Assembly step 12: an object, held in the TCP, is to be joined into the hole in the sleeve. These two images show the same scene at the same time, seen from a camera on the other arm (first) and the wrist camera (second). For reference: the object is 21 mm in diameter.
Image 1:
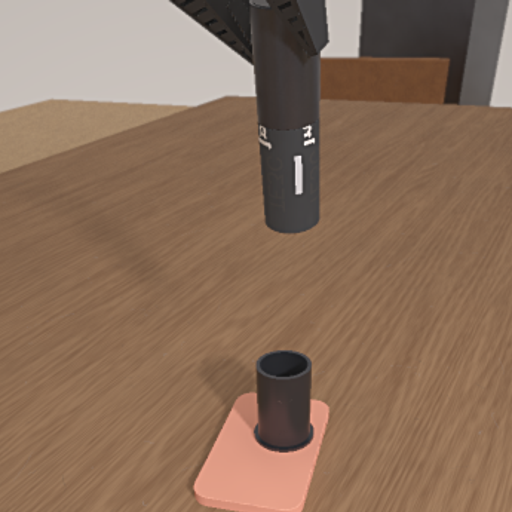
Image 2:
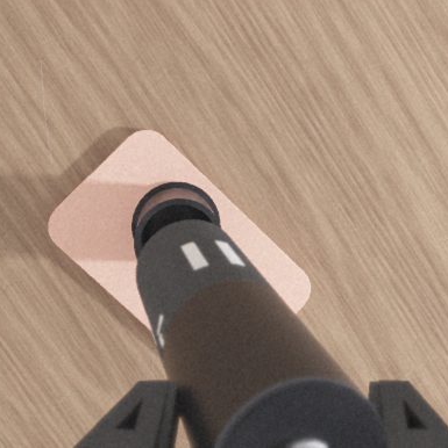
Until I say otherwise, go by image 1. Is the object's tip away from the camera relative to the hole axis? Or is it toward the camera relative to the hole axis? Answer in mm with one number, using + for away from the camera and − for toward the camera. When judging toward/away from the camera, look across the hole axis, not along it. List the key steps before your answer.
Tip at (292, 219), hole at (283, 364)
Gap along the axis ≈ 62.6 mm
Pushed straight in, it lands at (291, 361)
Its miss has a component of 2.2 px away from the camera
Scale that way ≈ 1.16 px/mm
Offset = 2.2 / 1.16 = 1.9 mm
=> 1.9
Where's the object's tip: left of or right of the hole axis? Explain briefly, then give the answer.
Tip at (292, 219), hole at (283, 364)
Gap along the axis ≈ 62.6 mm
Pushed straight in, it lands at (291, 361)
Its miss has a component of 7.9 px right
Scale that way ≈ 2.24 px/mm
Offset = 7.9 / 2.24 = 3.5 mm
=> Right
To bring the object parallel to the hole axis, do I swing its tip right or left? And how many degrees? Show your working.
Tip at (292, 219)
50 mm back along its center line: (287, 73)
If it were straight, that would be at (293, 65)
The difference has a component of 6.2 px left
At about 3.09 px/mm, that's 6.2 / 3.09 = 2.0 mm
Its back end leans asin(2.0 / 50) = 2° that way, so its tip points right
=> Left, 2°
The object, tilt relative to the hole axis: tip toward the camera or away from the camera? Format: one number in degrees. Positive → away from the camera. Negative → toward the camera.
11
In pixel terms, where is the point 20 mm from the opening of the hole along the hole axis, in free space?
(283, 323)
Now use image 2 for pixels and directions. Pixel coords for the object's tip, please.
(188, 270)
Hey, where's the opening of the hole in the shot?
(179, 242)
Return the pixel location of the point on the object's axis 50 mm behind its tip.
(254, 385)
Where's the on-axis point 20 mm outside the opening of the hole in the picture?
(181, 254)
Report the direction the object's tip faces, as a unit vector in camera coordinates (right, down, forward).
[-0.32, -0.14, 0.94]
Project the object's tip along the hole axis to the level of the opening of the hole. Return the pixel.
(180, 228)
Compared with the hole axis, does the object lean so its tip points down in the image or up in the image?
Up
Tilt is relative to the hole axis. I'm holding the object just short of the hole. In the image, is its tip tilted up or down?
Up
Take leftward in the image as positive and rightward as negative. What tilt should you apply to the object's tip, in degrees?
-8°
